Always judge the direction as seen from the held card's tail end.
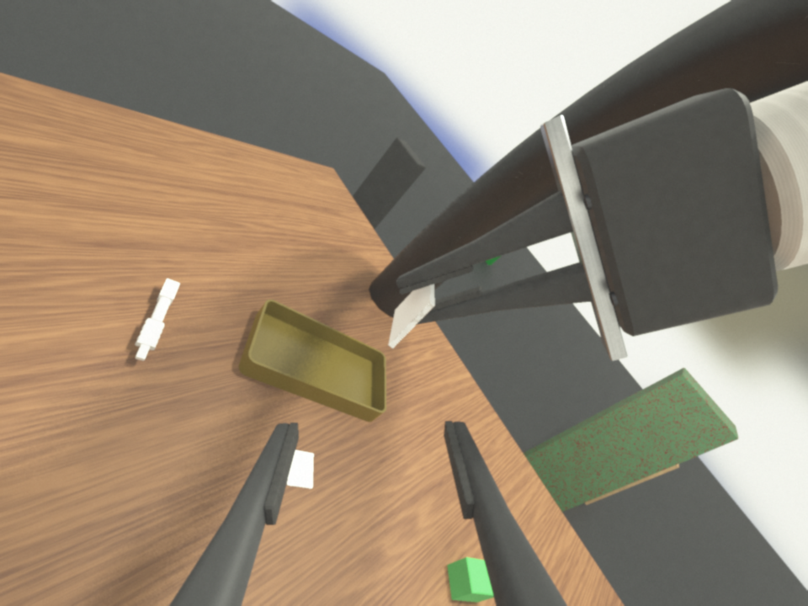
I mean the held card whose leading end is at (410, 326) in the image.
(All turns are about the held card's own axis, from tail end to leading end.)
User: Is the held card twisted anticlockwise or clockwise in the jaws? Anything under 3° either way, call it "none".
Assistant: Clockwise
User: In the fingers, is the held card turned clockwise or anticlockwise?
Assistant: Clockwise
